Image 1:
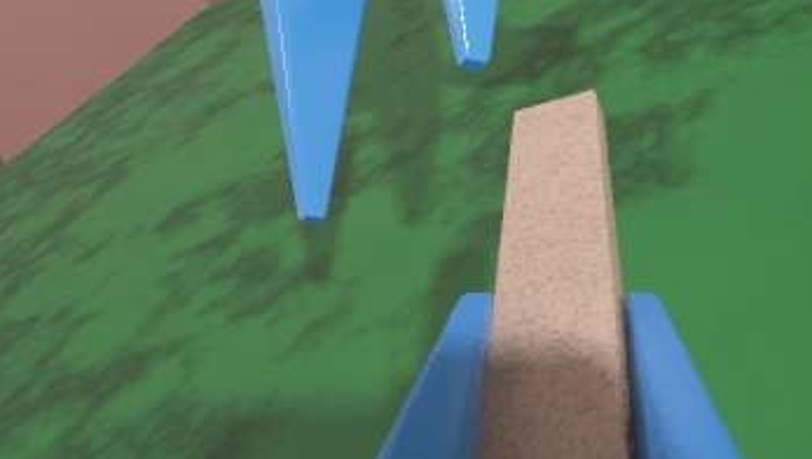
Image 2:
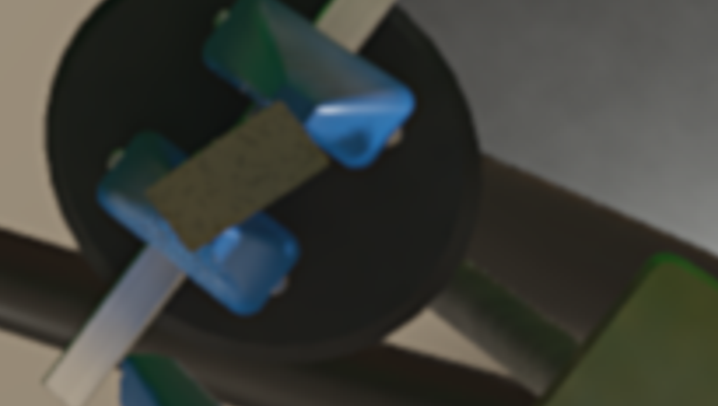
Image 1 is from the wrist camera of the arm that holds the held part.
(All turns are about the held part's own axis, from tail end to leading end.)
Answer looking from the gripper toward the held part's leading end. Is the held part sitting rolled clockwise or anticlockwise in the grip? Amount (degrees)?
Anticlockwise, 17°
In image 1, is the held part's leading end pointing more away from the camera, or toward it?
Away
